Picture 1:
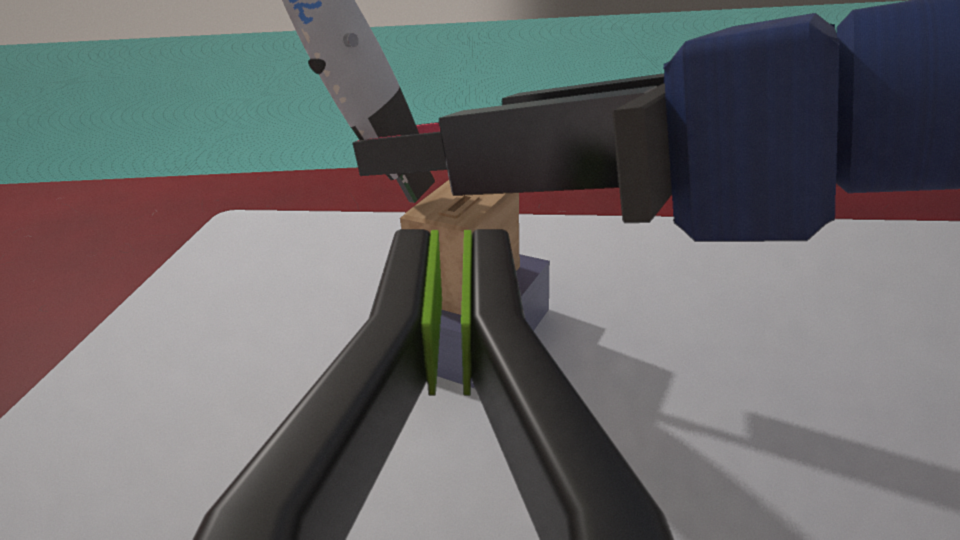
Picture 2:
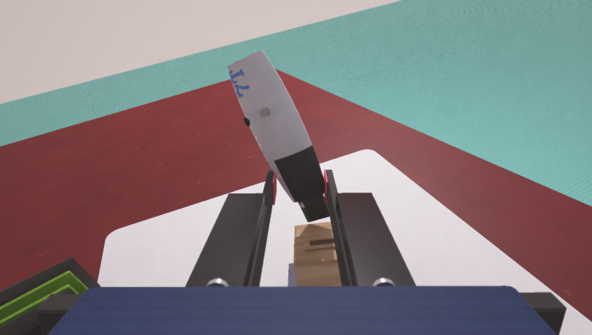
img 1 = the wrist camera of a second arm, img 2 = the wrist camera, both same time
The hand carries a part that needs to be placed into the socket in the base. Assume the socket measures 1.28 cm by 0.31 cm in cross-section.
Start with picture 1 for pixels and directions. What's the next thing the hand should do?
Swing the part's back end 19.9° right and 6.5° away from the camera, pivoting on its tip. Twist it 11.1° counterclockwise, as seen from its back end. Shift the part 12.5 mm right and 7.2 mm towards the camera. Then slide it straight in.
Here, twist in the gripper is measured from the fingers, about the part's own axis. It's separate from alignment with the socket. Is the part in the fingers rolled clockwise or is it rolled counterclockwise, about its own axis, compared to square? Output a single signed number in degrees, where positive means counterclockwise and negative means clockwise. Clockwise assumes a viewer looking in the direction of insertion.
-15.8
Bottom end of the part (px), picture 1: (422, 192)
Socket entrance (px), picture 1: (459, 203)
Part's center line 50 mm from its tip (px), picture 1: (353, 65)
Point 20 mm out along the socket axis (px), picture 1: (455, 149)
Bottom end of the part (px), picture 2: (319, 218)
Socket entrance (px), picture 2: (323, 242)
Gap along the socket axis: 2.2 mm
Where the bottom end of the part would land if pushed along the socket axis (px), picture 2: (320, 221)
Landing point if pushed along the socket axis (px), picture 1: (423, 197)
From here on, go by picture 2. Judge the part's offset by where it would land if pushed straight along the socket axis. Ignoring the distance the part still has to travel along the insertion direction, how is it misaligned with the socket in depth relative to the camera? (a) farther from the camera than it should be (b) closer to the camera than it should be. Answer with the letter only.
a
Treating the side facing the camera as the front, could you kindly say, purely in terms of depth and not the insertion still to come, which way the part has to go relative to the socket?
Toward the front
